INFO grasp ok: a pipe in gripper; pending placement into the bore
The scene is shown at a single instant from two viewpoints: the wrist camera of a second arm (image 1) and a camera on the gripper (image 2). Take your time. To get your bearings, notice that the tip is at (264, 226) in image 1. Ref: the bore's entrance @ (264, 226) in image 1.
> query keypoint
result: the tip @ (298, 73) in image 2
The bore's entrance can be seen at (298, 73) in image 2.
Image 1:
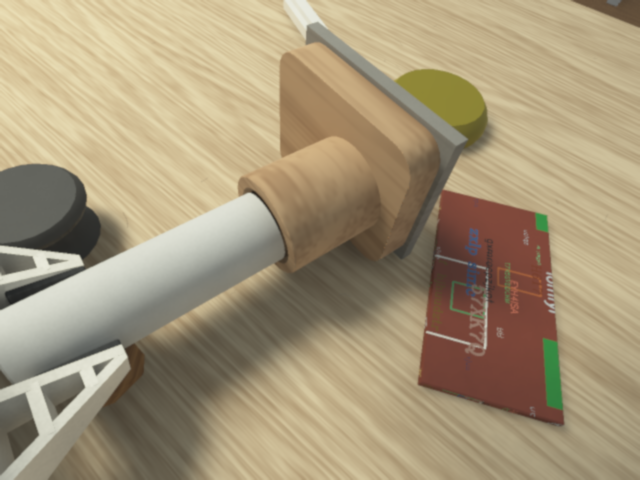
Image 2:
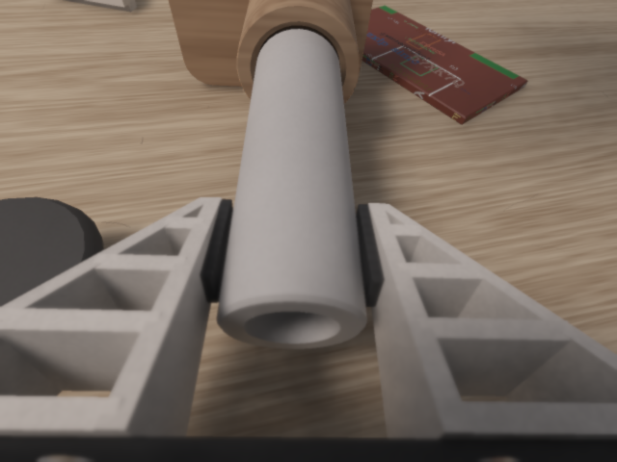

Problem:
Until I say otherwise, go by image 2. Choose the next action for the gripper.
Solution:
It's lined up and straight, so push it straight in.
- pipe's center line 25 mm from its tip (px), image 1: (206, 256)
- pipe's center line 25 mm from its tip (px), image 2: (297, 118)
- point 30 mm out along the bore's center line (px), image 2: (296, 128)
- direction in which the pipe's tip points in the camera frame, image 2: [0.00, -0.82, 0.57]
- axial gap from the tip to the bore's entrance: 0.2 mm
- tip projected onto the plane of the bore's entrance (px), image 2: (298, 73)
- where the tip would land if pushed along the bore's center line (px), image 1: (264, 226)
